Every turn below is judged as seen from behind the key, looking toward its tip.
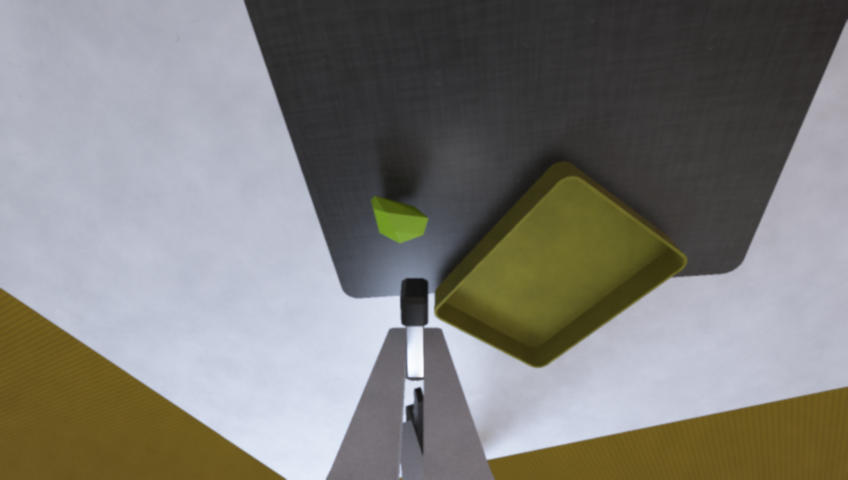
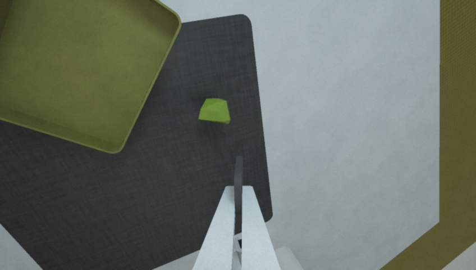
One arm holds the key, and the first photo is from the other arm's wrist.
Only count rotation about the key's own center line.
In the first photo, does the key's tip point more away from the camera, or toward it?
toward
